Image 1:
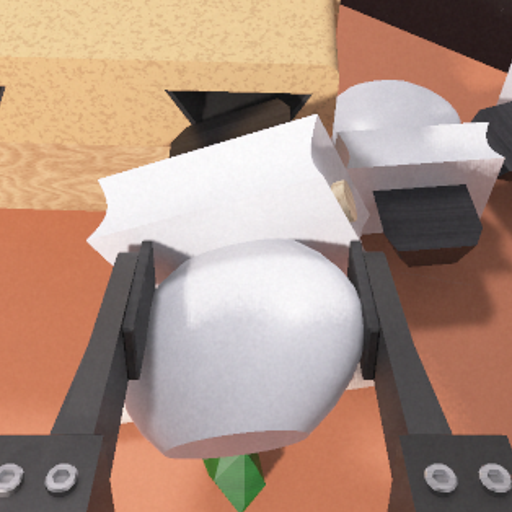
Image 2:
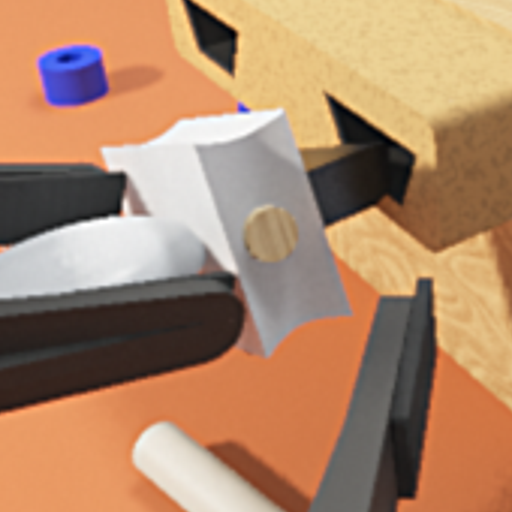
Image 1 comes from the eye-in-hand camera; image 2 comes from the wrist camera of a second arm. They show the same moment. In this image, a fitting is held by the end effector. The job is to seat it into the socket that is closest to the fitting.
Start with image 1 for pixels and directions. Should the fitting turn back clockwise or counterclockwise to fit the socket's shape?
clockwise
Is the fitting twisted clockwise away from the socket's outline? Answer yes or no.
No
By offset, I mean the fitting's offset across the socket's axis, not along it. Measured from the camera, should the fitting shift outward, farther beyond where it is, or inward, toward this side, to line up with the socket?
Inward
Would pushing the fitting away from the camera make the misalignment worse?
Yes
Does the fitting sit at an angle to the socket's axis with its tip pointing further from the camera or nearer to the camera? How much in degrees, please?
0°
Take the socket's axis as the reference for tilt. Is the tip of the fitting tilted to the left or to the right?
The tip is tilted to the left.
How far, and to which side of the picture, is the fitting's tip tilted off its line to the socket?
2° to the left
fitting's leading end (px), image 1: (239, 125)
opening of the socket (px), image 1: (238, 113)
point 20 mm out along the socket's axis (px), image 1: (234, 167)
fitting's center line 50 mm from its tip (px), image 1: (236, 279)
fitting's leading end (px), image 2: (365, 167)
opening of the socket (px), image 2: (370, 153)
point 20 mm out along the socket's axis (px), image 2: (288, 183)
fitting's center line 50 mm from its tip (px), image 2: (148, 255)
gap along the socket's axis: 1.6 mm
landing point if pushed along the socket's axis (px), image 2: (371, 164)
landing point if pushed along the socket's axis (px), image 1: (239, 121)
